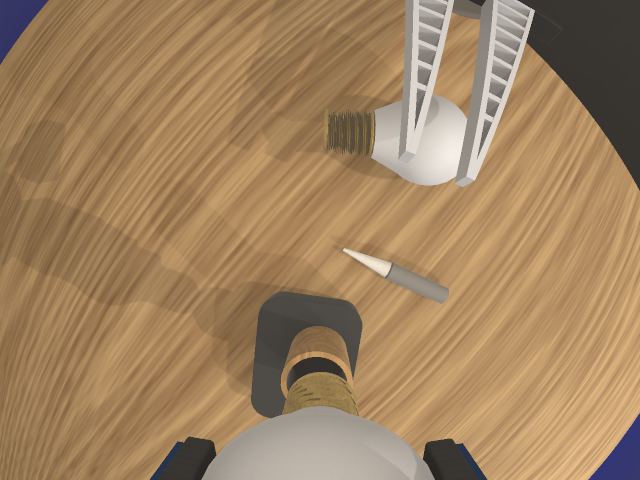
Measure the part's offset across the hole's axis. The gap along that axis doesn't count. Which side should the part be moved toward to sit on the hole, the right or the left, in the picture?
left
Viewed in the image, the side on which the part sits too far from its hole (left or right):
Right
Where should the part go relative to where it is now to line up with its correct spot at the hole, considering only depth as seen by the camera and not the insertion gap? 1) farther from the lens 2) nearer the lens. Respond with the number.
1
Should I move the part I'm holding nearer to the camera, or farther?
I should move it farther.
